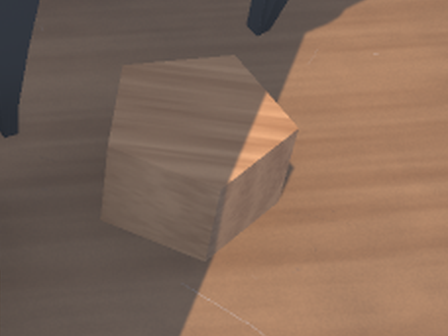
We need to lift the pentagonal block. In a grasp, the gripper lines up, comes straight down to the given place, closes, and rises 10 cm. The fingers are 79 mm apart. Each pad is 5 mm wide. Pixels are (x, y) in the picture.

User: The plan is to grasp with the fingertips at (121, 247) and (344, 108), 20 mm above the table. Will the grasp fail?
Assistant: No
